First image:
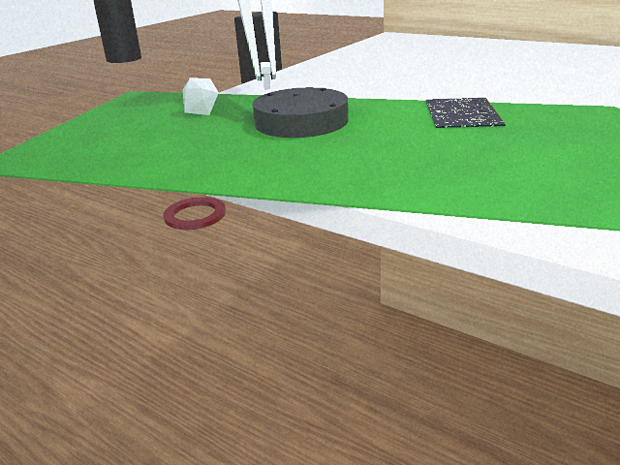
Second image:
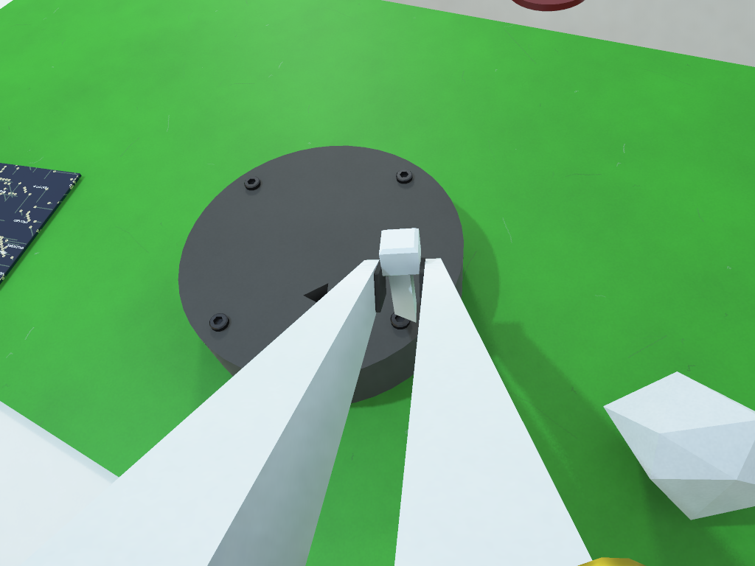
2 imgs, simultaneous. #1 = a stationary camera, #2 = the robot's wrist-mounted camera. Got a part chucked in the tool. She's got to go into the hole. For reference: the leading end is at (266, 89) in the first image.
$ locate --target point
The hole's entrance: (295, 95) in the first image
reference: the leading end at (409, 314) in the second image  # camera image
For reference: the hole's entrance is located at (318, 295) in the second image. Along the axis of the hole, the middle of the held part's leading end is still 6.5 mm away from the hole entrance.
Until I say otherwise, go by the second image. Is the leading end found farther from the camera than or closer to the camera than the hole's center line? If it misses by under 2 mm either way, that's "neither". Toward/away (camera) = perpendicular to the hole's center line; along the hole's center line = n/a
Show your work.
The second image: leading end at (409, 314), hole at (318, 295)
The first image: leading end at (266, 89), hole at (295, 95)
Let g be the gap along the axis, d the offset away from the second image's camera, and s the offset to the right in the second image
s ≈ 26.0 mm
In the second image it looks -15.3 mm out along the axis: 0.57 g + 0.82 d - 0.11 s = -15.3
In the first image it looks 8.5 mm out along the axis: 0.96 g - 0.25 d - 0.1 s = 8.5
Solving: g = 6.4 mm, d = -19.7 mm
=> Closer

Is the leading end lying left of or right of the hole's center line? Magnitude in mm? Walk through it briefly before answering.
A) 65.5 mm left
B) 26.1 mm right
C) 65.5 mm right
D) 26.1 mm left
Leading end at (409, 314), hole at (318, 295)
Gap along the axis ≈ 6.5 mm
Pushed straight in, it lands at (410, 325)
Its miss has a component of 80.8 px right
Scale that way ≈ 3.1 px/mm
Offset = 80.8 / 3.1 = 26.1 mm
=> B

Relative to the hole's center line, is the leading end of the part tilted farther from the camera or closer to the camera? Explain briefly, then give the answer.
If it were straight, the part would be seen about 30° from end-on
It's seen about 44° from end-on
Its top leans 44 - 30 = 14° farther from the camera, so its leading end points closer to the camera
=> Closer
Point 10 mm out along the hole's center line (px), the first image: (295, 86)
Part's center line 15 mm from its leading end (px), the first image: (265, 76)
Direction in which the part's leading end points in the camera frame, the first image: [-0.02, 0.73, 0.68]
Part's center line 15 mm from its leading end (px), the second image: (404, 278)
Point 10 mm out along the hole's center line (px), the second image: (312, 278)
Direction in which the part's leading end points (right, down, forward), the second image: [0.13, 0.73, 0.67]
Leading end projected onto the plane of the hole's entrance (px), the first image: (267, 94)
